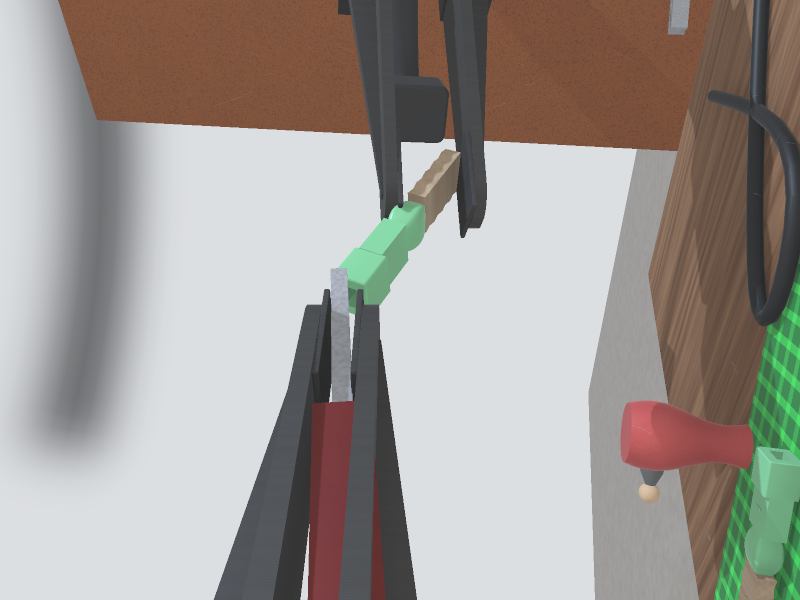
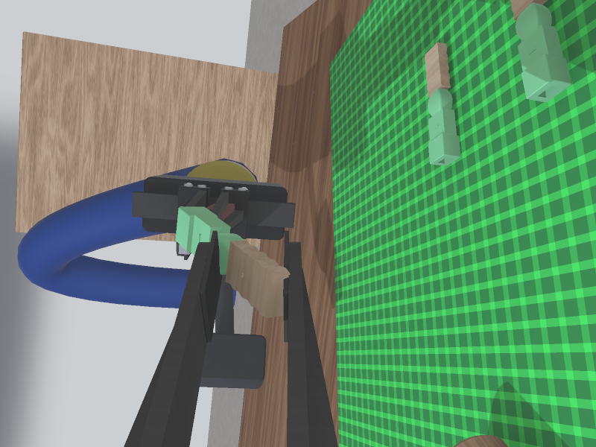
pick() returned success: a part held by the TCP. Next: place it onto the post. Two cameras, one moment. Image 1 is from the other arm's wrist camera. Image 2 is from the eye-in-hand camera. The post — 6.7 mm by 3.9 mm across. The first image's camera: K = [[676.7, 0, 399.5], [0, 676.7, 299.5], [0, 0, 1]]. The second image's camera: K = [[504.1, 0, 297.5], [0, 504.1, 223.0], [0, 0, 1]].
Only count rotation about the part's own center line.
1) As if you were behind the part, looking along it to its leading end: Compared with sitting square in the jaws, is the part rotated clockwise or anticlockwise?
Clockwise

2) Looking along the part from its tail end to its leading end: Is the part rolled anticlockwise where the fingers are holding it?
No

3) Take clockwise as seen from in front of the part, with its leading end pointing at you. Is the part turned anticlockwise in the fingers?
Yes

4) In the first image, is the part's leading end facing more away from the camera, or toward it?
Toward
